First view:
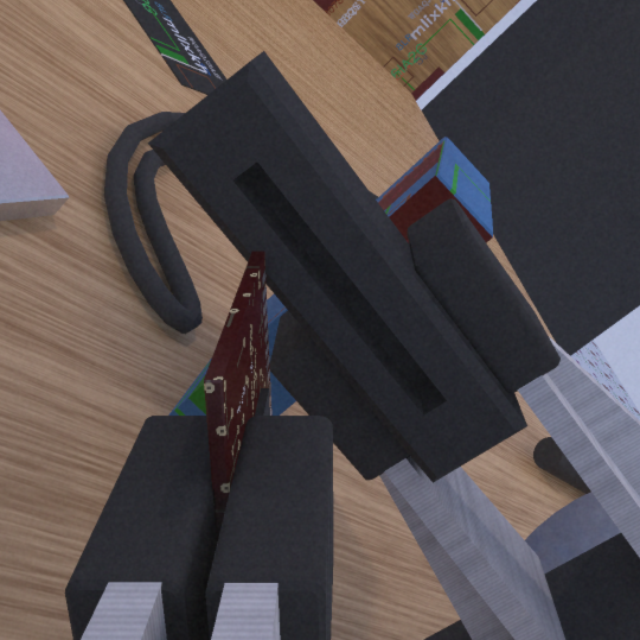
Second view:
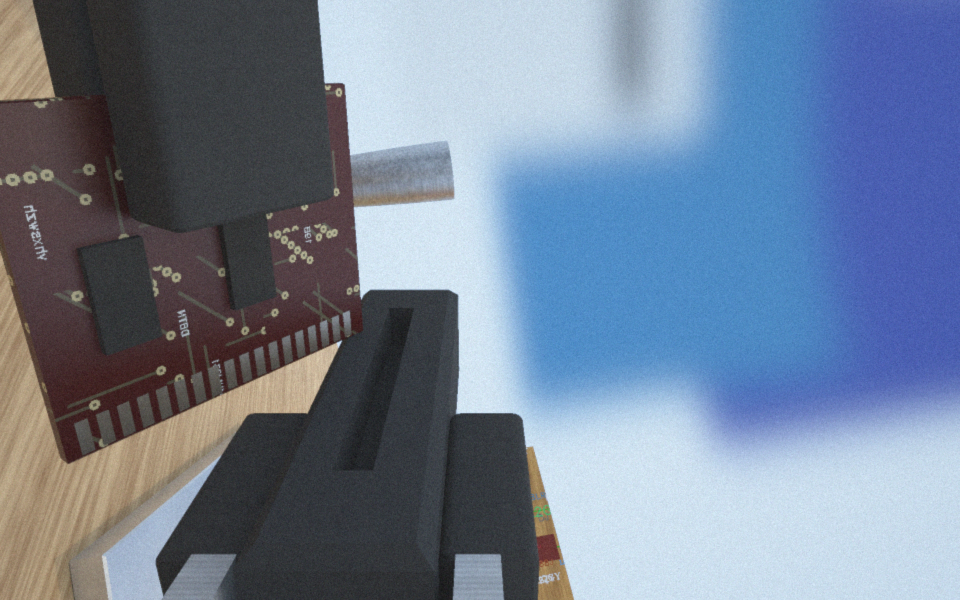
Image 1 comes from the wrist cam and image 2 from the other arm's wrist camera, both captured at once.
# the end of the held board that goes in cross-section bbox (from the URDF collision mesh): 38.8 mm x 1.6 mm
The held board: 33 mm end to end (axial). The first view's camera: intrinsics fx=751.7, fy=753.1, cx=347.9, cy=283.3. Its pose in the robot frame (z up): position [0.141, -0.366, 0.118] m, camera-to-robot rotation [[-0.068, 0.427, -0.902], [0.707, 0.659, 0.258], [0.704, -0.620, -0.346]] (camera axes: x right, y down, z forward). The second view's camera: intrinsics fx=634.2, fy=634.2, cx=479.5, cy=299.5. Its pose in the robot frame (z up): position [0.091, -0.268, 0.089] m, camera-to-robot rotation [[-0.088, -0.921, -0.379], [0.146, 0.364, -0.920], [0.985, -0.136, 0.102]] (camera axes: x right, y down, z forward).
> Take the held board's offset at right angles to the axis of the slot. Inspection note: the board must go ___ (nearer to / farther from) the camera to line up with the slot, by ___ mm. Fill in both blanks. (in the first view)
Nearer to, 14.5 mm
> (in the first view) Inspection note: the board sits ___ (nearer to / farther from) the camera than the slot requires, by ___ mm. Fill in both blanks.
Farther from, 14.5 mm
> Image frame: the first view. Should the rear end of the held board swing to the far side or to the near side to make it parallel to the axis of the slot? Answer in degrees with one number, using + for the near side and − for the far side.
0
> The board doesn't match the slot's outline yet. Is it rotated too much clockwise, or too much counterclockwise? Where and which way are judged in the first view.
It's rotated too much clockwise.
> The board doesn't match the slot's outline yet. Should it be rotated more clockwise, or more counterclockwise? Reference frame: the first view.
It should be rotated more counterclockwise.
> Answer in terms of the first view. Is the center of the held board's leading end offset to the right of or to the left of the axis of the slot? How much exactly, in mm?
Left, 9.1 mm
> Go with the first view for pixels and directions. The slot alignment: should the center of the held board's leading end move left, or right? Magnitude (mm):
Right, 9.1 mm
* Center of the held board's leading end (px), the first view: [264, 386]
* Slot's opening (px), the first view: [346, 297]
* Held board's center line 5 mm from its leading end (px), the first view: [260, 405]
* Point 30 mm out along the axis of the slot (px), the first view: [343, 422]
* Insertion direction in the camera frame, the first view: [0.01, -0.37, 0.93]
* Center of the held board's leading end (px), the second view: [240, 383]
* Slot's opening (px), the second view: [383, 369]
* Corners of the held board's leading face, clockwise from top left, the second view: [61, 459], [355, 329], [362, 331], [69, 465]
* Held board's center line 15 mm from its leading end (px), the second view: [221, 265]
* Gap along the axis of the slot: 0.2 mm
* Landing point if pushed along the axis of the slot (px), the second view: [240, 385]
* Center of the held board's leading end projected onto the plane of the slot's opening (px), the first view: [265, 385]
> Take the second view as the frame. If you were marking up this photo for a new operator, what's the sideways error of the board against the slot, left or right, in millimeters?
Left, 17.0 mm
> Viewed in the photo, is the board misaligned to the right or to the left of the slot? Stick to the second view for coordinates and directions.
Left
